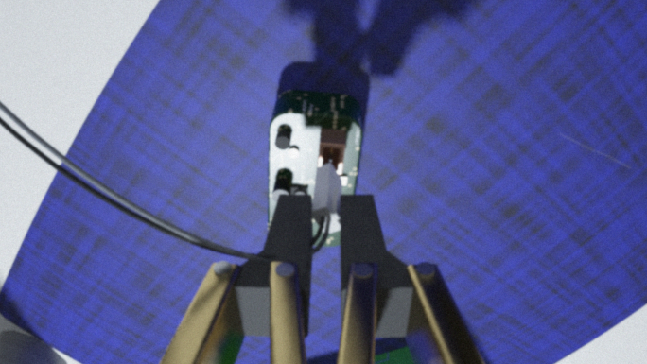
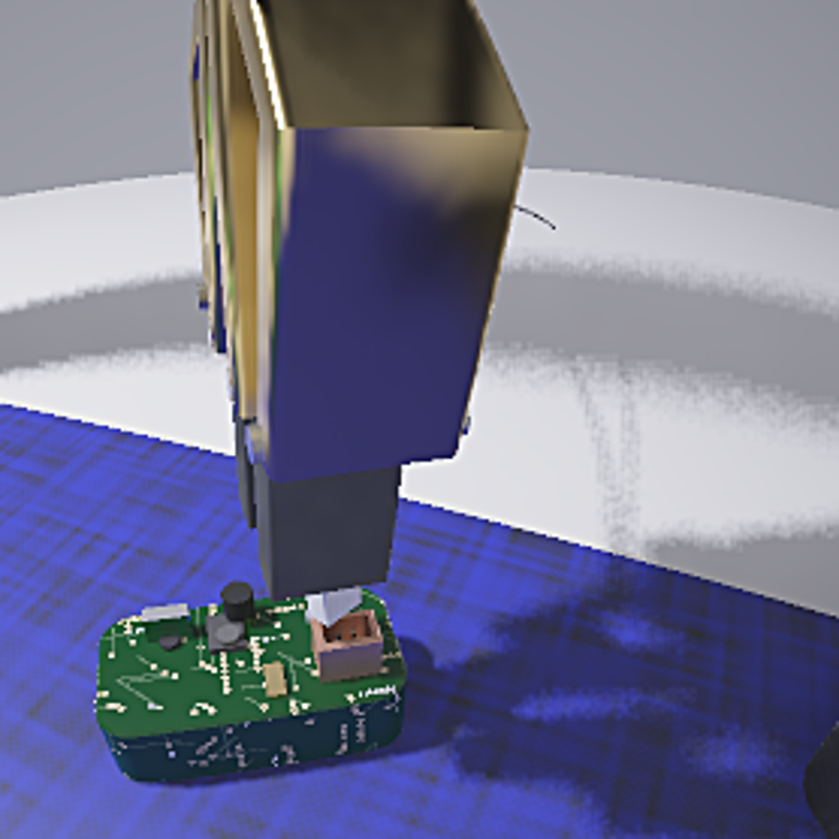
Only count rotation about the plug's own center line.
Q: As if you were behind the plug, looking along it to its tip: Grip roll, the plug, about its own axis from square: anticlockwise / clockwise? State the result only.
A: Anticlockwise
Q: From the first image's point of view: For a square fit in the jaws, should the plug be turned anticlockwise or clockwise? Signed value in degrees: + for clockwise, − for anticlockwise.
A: +27.5
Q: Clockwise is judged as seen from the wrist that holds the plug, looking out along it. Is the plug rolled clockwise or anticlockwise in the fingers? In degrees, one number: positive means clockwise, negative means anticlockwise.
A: -27.5
